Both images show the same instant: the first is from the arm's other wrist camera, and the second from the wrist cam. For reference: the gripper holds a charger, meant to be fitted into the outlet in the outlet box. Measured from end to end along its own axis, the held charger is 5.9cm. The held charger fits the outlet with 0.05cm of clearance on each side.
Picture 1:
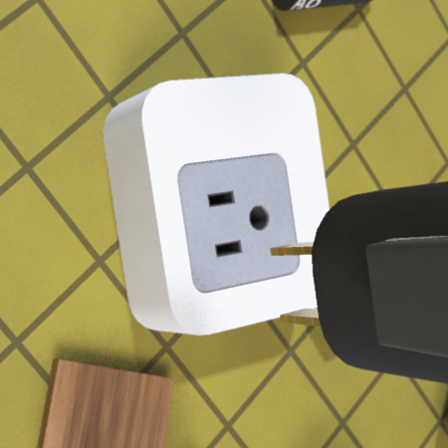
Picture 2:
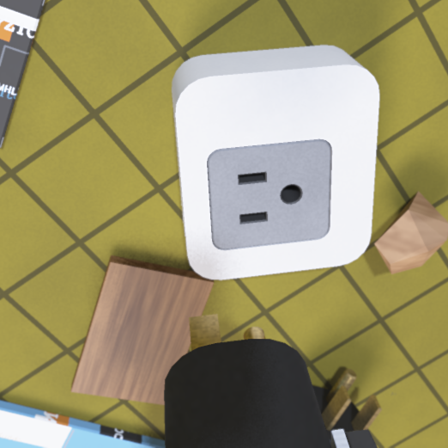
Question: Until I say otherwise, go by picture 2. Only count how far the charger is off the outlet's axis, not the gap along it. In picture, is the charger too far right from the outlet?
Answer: No
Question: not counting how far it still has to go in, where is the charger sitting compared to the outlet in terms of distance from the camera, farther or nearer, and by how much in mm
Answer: farther, 7.7 mm
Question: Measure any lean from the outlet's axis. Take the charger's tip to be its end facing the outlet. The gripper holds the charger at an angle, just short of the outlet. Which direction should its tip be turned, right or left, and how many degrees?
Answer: Left, 2 degrees
